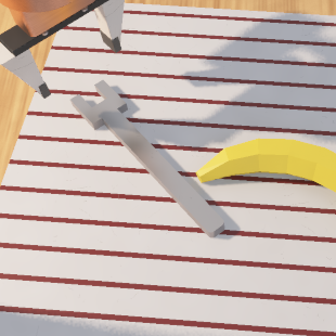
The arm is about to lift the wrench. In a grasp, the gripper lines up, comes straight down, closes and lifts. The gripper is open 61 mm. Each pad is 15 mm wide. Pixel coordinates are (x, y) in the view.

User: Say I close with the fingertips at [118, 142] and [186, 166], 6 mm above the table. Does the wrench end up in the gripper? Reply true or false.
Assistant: false
